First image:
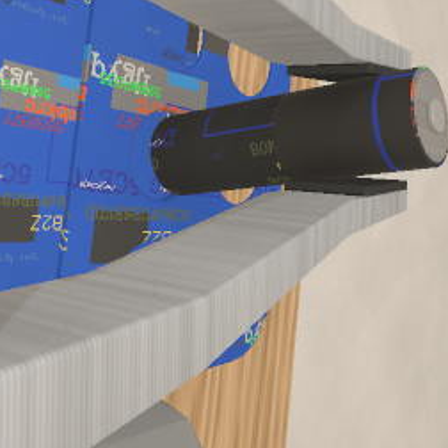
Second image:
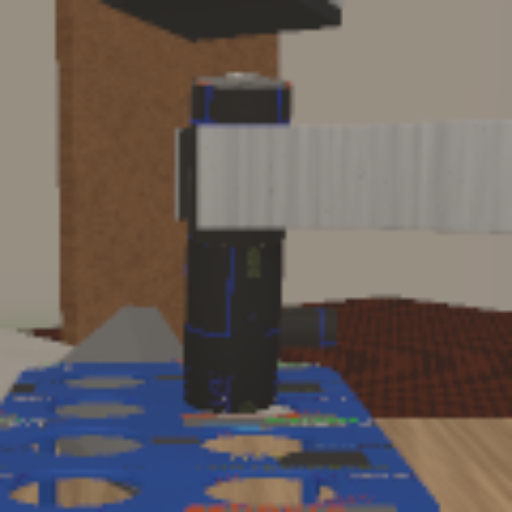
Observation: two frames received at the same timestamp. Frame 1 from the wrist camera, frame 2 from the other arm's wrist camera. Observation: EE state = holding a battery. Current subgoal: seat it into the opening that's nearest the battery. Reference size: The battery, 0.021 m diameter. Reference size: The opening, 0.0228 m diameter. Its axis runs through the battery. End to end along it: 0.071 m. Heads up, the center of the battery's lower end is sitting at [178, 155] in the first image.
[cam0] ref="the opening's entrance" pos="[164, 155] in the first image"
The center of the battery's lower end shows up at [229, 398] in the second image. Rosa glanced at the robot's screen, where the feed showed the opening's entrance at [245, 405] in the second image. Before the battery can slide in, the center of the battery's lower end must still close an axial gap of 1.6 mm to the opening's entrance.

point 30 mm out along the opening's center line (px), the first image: [259, 160]
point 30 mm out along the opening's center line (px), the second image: [246, 272]
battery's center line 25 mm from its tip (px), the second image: [233, 291]
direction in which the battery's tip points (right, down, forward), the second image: [-0.02, 0.95, 0.30]
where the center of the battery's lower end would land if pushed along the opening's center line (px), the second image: [229, 405]
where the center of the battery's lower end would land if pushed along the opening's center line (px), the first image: [174, 155]
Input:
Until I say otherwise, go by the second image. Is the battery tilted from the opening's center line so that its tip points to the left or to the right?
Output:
left
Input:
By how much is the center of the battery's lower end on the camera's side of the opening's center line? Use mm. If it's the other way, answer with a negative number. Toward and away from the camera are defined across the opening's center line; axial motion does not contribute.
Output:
0.7
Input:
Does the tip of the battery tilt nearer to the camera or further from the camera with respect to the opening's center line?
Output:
further
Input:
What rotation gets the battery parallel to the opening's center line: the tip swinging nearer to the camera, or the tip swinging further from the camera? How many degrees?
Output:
9° nearer
